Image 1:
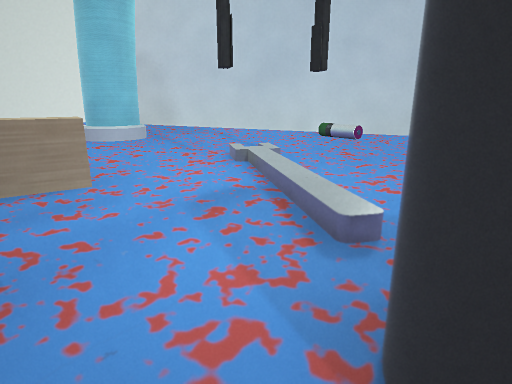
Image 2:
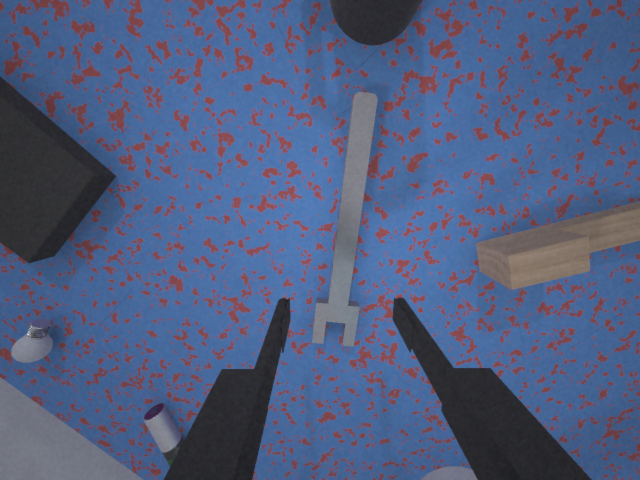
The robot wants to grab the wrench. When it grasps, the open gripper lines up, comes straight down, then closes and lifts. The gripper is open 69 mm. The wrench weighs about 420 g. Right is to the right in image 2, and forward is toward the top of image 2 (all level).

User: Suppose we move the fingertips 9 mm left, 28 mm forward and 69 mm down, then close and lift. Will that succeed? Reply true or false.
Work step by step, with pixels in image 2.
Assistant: Open fingertips: (288, 243) and (364, 242)
Their height above the table: 6 mm
Way in: clear.
The fingers overlap it by 5 mm from their tips.
Width at the pads: 18 mm
Once gripped, the pads press on it head-on.
Weight: about 420 g
Center of mass: (345, 243), 1 mm horizontally from the middle of where it's gripped
The pads can hold that.
Answer: true
